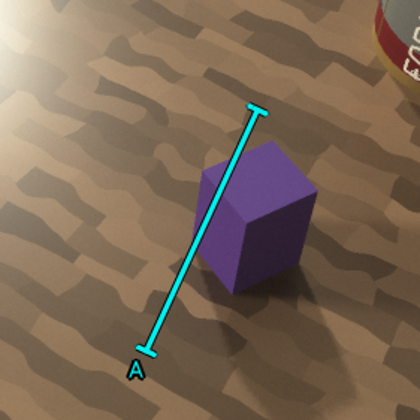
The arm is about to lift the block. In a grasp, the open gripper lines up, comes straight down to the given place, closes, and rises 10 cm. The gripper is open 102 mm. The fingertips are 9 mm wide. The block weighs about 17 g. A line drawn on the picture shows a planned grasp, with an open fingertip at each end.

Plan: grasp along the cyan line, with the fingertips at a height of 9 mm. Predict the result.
It slips out as the fingers close.
